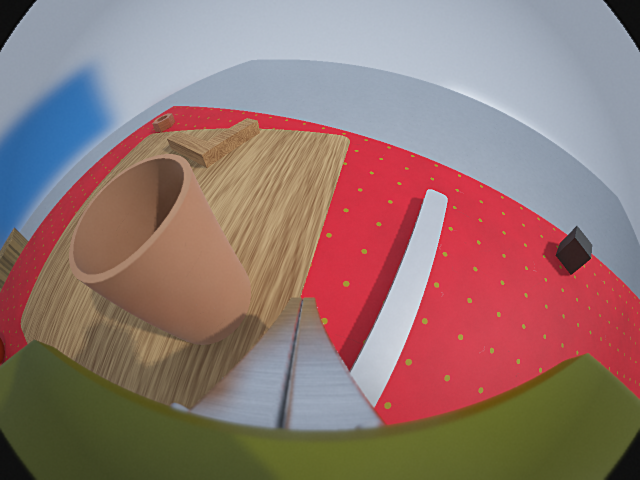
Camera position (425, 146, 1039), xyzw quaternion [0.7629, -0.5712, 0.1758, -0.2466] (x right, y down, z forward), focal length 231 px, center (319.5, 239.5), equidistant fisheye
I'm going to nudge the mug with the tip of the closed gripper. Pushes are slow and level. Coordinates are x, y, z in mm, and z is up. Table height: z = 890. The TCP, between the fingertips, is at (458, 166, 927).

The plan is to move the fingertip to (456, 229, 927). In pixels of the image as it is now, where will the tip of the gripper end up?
(201, 277)

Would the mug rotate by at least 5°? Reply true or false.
false
